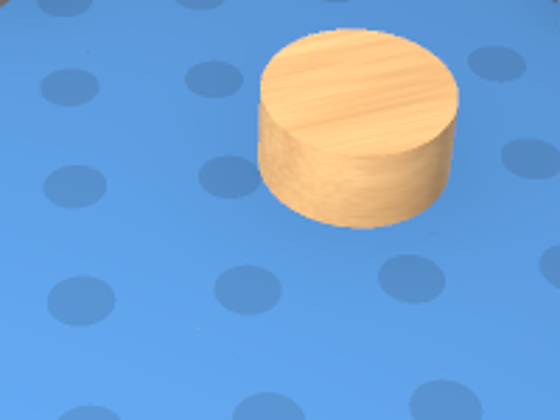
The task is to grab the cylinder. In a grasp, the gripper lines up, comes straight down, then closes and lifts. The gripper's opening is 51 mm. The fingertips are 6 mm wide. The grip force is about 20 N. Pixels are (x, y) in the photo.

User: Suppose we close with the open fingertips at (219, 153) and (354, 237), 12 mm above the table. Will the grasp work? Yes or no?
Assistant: No
